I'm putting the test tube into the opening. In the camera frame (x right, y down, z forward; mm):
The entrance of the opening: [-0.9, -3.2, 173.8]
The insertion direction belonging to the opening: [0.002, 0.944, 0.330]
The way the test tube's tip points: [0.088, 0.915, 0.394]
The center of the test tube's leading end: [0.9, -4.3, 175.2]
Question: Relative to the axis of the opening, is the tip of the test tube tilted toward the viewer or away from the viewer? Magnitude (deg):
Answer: away, 4 degrees

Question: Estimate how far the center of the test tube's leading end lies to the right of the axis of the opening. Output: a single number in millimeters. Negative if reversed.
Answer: 1.8

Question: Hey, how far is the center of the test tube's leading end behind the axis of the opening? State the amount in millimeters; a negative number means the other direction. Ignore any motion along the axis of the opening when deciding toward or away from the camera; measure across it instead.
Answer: 1.7

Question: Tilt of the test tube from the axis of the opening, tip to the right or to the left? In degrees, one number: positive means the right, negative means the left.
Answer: 5
